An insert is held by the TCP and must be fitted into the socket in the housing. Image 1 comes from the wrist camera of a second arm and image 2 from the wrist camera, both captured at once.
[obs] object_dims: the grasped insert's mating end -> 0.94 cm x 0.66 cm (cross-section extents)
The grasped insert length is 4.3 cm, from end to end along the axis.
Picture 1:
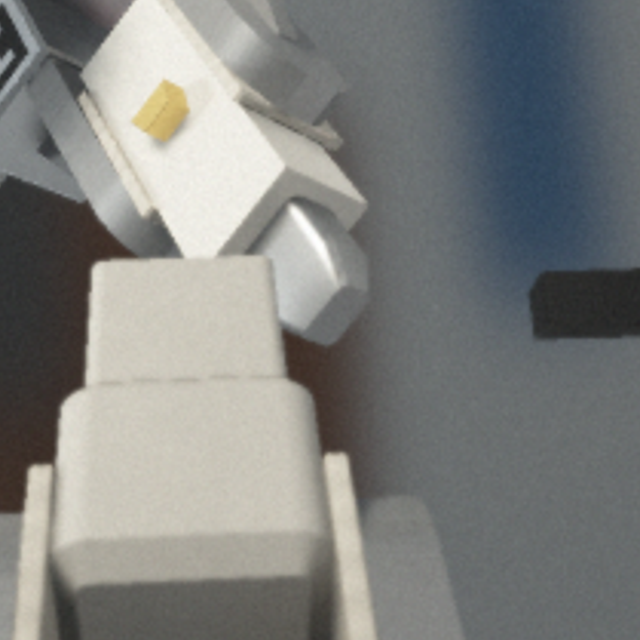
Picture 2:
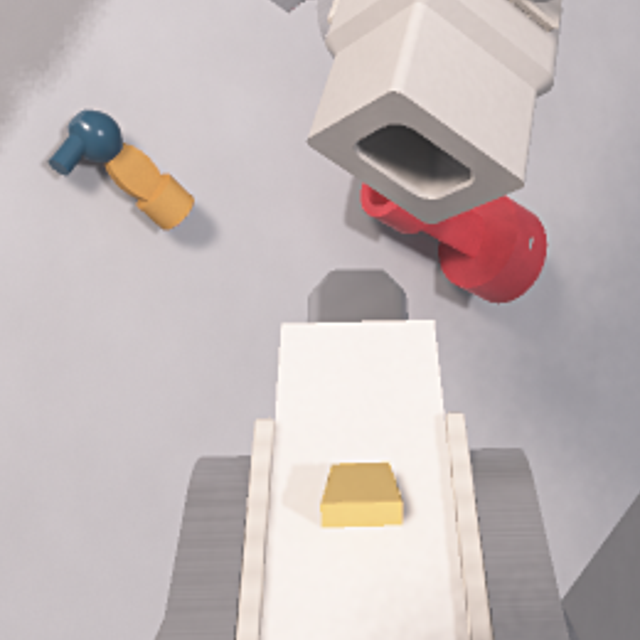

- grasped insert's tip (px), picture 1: (337, 315)
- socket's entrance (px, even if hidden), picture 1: (184, 334)
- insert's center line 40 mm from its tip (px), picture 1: (162, 64)
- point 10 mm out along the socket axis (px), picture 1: (181, 239)
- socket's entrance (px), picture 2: (413, 163)
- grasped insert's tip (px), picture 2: (357, 284)
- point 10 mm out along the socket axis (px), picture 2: (390, 260)
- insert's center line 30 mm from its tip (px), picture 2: (363, 613)
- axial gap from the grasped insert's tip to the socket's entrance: 6.2 mm
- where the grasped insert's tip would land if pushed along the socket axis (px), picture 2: (371, 230)
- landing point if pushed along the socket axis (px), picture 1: (348, 376)

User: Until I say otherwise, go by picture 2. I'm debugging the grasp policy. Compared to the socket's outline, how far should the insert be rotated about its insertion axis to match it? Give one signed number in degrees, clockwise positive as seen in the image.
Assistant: 42°

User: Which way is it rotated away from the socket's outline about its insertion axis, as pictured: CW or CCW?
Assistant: CCW

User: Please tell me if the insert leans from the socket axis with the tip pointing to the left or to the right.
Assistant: left

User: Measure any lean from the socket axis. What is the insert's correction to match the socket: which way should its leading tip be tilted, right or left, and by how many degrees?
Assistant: Right, 12 degrees

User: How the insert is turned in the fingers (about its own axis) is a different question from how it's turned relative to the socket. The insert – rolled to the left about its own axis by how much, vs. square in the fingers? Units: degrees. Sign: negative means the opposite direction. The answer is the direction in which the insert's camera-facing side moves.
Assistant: 0

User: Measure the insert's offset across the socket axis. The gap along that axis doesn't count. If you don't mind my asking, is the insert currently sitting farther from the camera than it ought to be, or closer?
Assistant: farther

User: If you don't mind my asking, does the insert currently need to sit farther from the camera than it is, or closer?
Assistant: closer

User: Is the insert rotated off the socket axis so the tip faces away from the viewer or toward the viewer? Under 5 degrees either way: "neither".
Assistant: away

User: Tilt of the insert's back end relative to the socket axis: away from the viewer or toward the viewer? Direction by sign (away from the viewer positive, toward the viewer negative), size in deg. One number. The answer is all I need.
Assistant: -18
